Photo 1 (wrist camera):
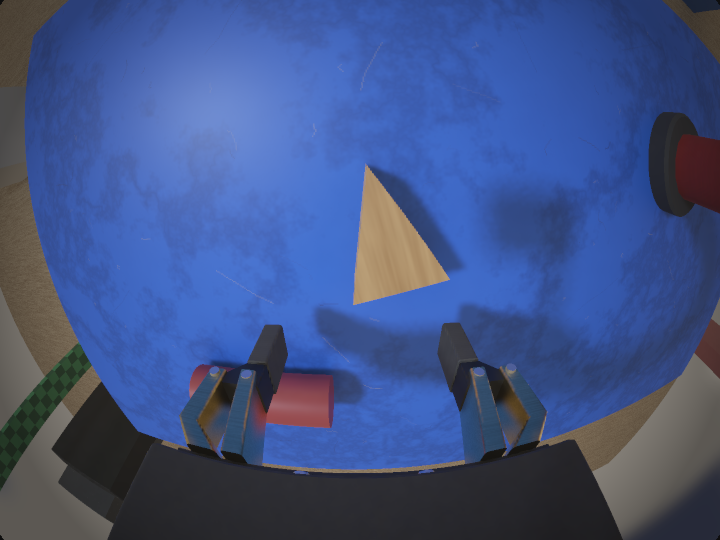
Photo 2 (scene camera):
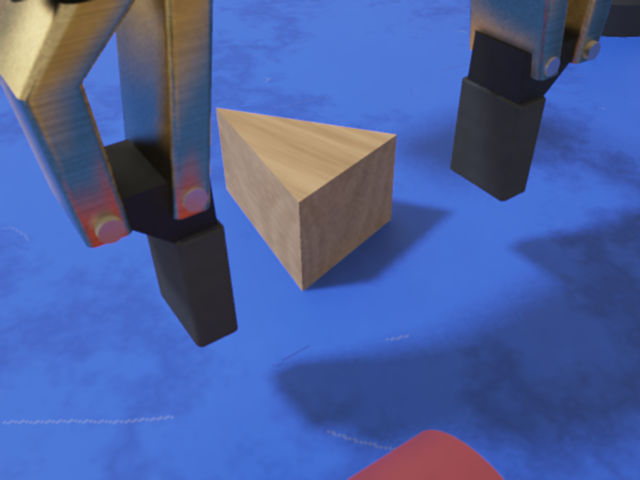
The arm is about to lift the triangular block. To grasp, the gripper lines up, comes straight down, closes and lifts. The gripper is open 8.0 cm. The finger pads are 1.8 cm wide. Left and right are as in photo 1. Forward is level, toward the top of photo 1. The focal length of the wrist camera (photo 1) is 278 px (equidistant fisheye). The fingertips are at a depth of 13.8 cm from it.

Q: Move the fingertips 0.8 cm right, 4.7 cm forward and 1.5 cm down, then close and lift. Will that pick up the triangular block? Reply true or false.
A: true
